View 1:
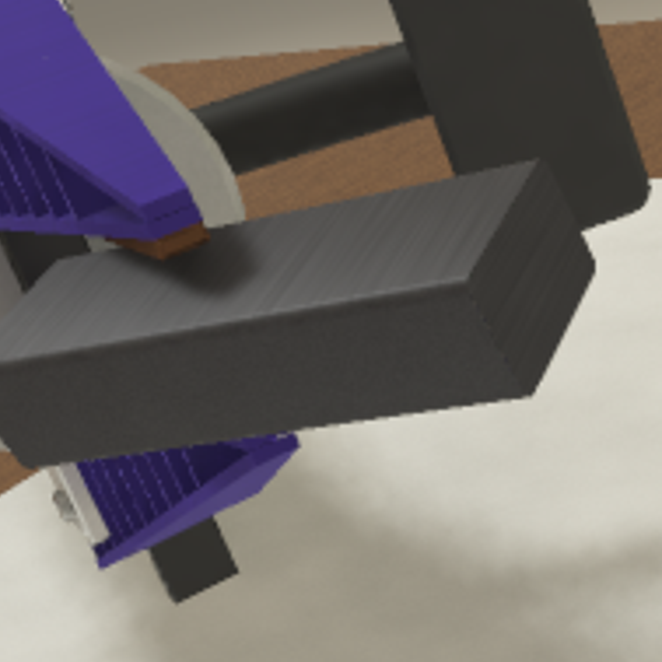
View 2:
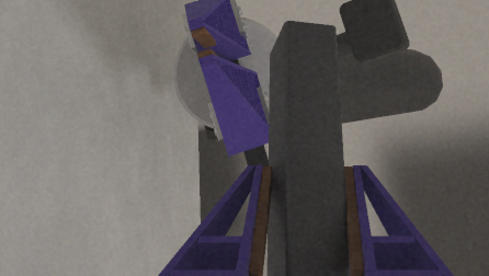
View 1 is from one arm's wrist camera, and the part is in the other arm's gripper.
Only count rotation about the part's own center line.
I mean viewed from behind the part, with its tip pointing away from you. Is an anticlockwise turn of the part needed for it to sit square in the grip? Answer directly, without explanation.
yes
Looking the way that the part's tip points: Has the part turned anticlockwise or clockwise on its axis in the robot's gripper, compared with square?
clockwise
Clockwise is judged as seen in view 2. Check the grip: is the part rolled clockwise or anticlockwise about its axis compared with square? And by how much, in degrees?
15° clockwise
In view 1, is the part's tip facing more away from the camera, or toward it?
toward
